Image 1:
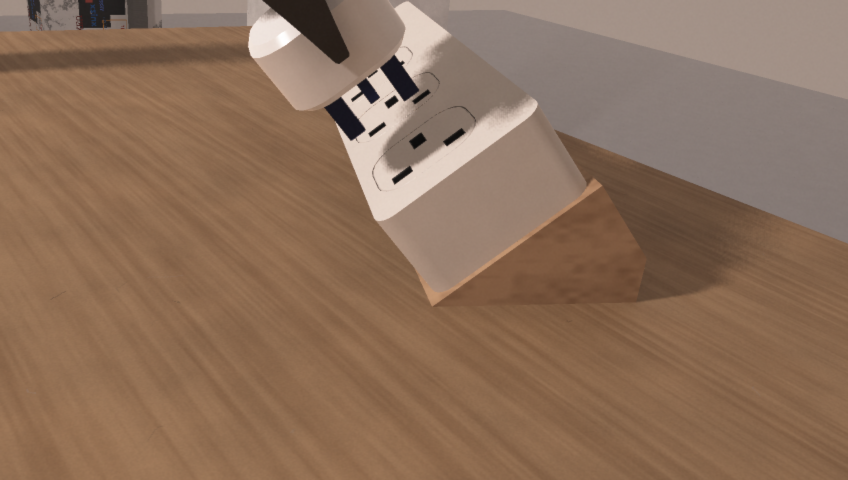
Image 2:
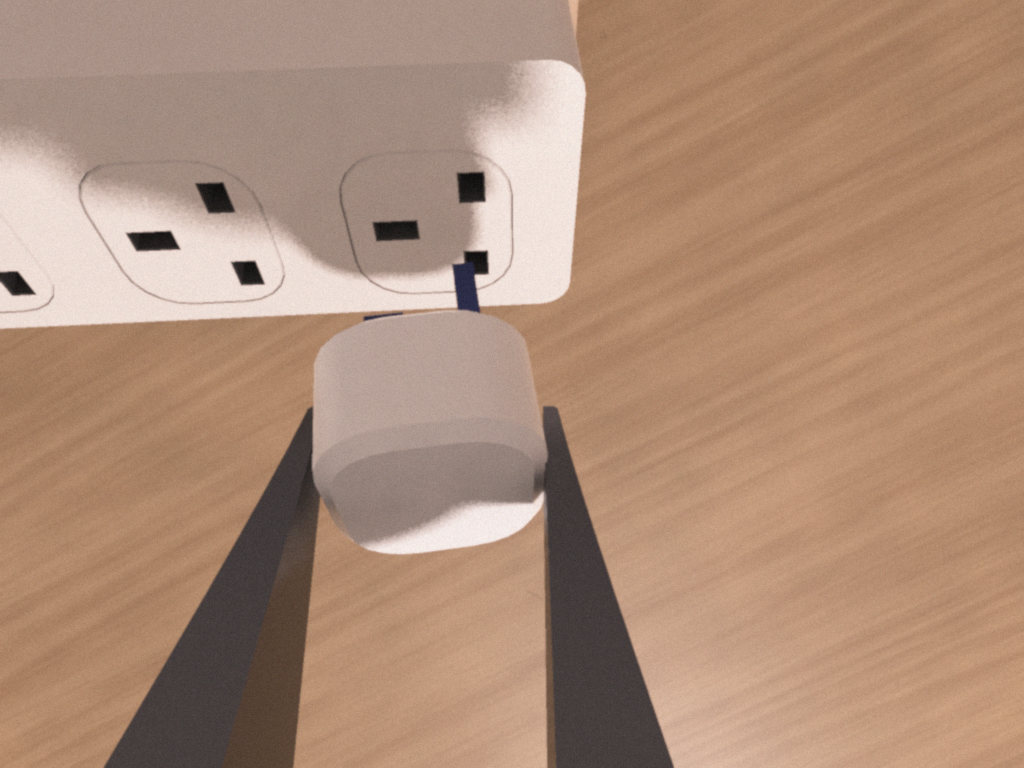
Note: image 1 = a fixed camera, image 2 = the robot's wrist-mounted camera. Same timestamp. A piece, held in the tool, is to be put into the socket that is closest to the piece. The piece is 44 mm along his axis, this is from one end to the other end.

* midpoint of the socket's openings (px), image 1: (422, 147)
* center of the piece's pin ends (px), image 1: (378, 105)
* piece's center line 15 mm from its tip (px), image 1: (353, 71)
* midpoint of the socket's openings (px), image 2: (430, 229)
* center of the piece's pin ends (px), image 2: (420, 314)
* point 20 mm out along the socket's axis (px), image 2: (430, 297)
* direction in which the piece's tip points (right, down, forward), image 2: [-0.14, -0.82, 0.56]
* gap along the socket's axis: 21.3 mm
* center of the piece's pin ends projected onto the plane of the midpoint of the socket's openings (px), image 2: (422, 242)
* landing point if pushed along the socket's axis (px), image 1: (412, 151)

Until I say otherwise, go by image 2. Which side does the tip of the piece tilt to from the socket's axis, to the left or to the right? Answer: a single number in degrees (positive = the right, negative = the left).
-5

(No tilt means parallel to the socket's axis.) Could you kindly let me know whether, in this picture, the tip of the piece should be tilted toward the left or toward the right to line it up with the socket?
The tip should be tilted toward the right.

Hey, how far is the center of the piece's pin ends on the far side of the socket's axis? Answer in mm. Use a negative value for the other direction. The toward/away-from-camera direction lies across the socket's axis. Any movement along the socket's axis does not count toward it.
3.8

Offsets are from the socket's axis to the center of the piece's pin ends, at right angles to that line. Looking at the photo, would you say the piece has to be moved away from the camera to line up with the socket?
No

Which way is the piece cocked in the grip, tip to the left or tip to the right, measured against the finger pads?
left

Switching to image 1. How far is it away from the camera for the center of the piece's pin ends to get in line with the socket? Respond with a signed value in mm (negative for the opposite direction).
-2.4

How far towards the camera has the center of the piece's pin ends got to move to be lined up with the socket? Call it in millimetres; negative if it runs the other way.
2.4
